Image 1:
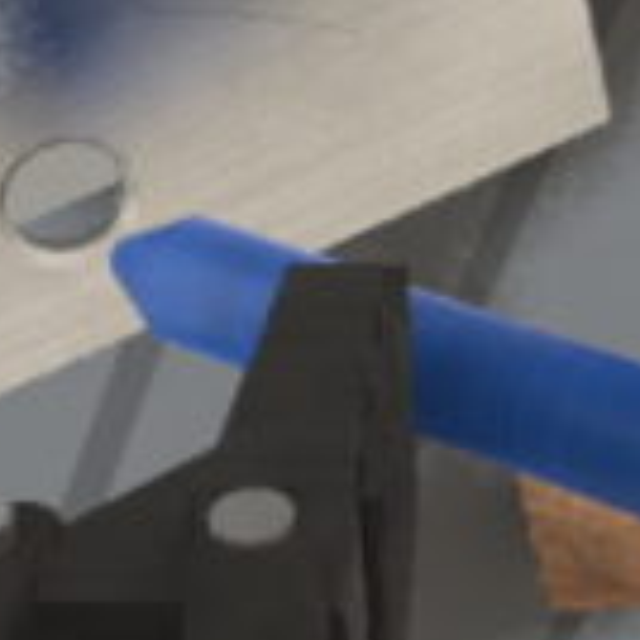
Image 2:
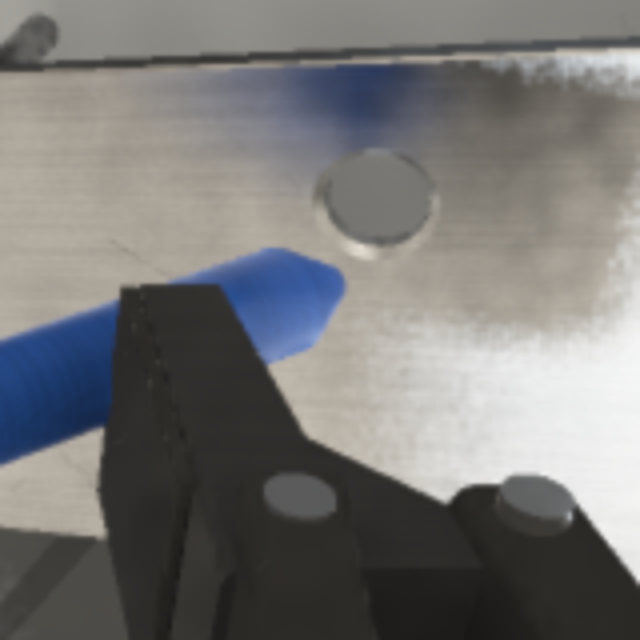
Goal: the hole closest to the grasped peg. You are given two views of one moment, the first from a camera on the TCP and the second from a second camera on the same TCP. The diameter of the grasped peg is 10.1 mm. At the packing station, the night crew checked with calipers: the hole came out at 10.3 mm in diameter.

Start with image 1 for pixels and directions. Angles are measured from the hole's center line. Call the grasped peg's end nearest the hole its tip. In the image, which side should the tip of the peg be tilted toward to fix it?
Right
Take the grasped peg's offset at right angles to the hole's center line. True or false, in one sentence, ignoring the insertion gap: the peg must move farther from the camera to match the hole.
True, it must move farther from the camera.
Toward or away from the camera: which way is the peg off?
Toward the camera
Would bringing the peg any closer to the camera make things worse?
Yes
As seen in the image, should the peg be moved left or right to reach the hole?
Left
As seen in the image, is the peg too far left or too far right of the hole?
Too far right
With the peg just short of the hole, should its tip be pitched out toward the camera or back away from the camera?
Back away from the camera
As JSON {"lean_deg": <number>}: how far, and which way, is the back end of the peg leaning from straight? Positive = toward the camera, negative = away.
{"lean_deg": -12}
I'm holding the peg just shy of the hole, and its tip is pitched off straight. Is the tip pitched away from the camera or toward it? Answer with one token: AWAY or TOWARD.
TOWARD
